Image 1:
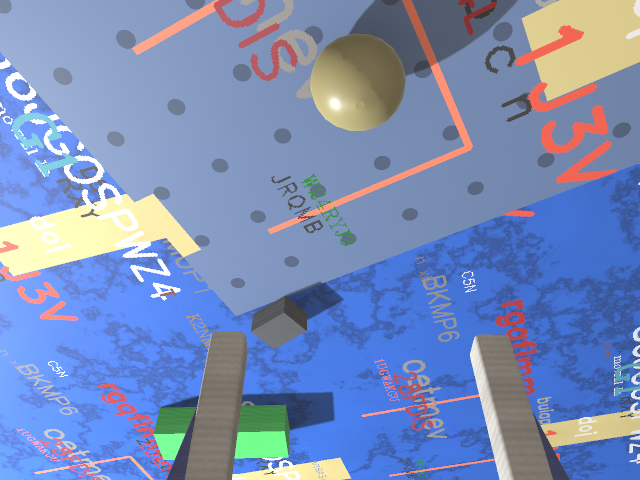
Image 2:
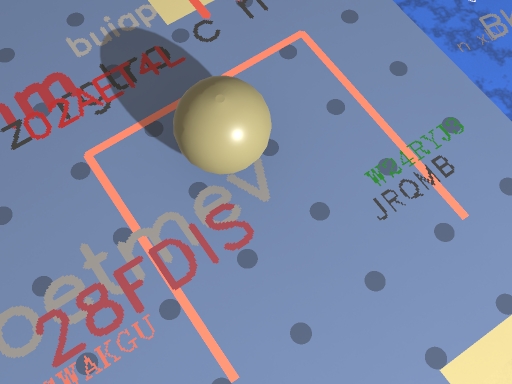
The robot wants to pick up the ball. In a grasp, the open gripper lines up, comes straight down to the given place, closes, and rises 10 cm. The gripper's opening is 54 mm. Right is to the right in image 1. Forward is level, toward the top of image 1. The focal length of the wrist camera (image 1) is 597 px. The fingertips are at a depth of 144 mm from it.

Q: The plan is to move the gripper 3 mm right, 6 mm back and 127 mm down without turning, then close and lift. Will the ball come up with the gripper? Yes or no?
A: No

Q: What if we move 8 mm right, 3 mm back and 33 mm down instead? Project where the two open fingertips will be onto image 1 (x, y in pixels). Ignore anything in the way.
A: (287, 262) and (475, 264)

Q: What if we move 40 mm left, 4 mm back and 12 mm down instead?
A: (97, 317) and (306, 319)

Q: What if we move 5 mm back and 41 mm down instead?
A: (262, 249) and (442, 251)

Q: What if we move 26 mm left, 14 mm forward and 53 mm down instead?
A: (172, 173) and (355, 175)
